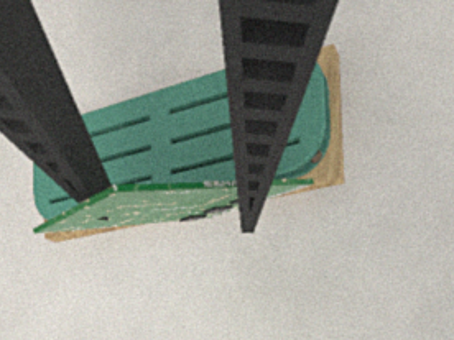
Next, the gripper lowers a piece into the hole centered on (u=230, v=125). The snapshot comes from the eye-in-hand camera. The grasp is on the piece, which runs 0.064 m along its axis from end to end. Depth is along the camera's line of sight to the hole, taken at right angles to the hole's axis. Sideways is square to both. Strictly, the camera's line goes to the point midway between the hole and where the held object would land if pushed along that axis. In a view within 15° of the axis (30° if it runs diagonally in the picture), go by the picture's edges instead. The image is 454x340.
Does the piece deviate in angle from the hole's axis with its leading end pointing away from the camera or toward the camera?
toward

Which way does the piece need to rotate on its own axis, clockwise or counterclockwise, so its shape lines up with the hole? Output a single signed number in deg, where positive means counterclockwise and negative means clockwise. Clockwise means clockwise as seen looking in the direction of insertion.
2

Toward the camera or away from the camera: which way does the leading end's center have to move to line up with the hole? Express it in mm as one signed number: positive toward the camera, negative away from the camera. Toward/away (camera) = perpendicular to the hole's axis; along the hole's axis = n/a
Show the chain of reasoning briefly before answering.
Leading end at (256, 200), hole at (230, 125)
Gap along the axis ≈ 11.9 mm
Pushed straight in, it lands at (271, 212)
Its miss has a component of 86.8 px toward the camera
Scale that way ≈ 2.41 px/mm
Offset = 86.8 / 2.41 = 36.0 mm
Final answer: -36.0

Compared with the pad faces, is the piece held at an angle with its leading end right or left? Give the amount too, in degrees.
right, 45°

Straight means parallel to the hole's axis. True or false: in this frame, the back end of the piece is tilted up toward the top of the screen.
False

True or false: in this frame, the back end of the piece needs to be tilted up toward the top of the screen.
True
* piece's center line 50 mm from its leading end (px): (118, 209)
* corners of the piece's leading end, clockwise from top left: (210, 213), (312, 178), (313, 184), (211, 217)
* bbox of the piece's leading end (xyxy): [210, 178, 313, 217]
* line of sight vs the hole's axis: 39°
